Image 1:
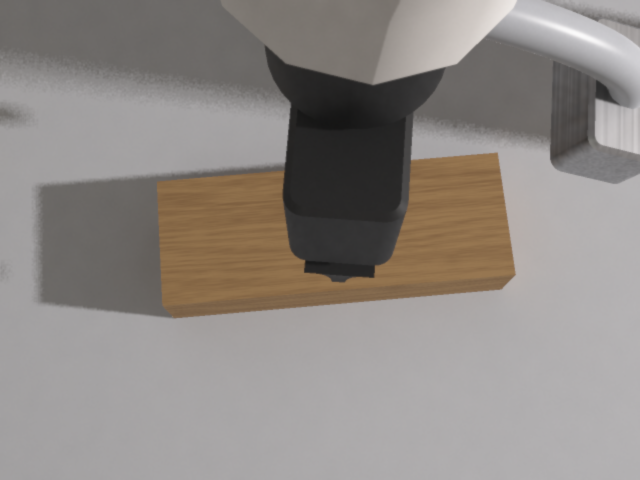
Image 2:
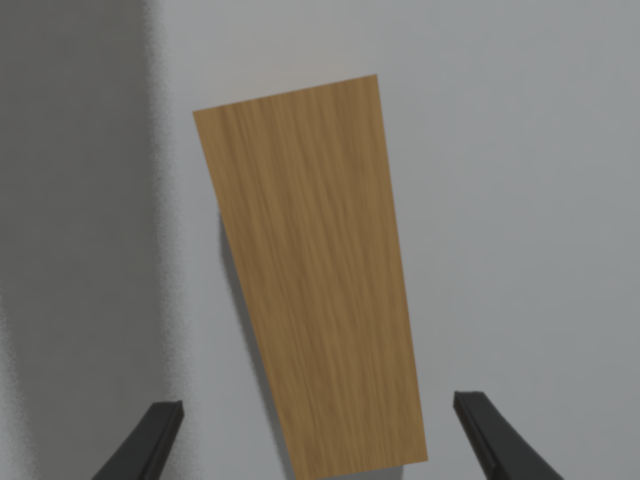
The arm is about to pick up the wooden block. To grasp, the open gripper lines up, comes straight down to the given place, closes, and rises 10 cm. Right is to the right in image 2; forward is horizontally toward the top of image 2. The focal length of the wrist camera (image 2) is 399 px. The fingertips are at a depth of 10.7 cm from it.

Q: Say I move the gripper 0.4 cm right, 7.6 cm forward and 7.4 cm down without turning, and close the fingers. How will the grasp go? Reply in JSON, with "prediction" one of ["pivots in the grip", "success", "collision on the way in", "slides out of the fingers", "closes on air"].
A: {"prediction": "collision on the way in"}
